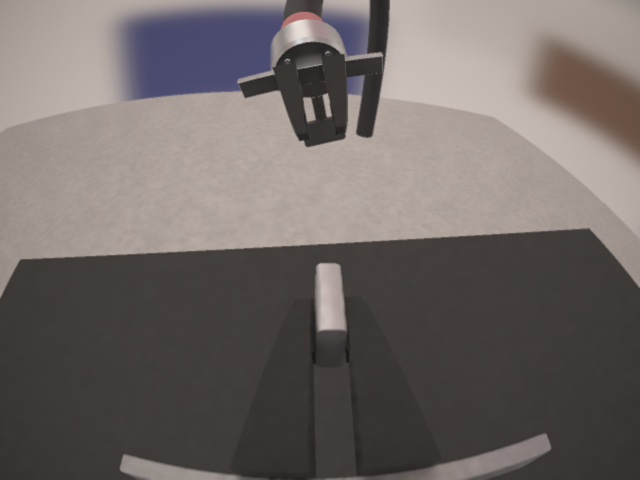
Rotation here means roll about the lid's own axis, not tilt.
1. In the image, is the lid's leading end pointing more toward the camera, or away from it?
Away
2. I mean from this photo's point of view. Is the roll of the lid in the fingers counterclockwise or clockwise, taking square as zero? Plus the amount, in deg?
5° clockwise
